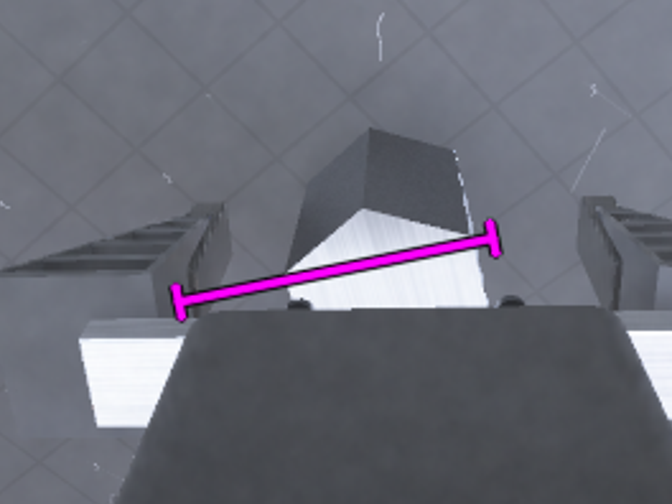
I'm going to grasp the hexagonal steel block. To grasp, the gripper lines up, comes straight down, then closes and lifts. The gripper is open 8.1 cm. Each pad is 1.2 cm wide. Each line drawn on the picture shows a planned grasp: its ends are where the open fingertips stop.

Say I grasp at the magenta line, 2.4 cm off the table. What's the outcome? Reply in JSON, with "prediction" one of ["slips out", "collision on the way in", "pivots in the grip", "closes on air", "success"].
{"prediction": "success"}
